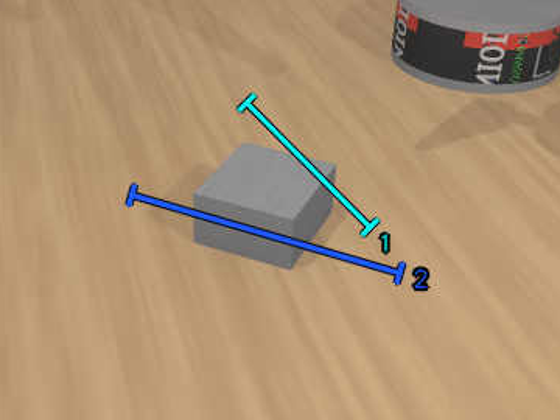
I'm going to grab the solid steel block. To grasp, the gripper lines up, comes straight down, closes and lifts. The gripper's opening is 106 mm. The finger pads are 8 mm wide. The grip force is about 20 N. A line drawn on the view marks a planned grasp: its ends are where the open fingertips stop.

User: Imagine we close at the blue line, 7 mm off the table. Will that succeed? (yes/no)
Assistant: yes
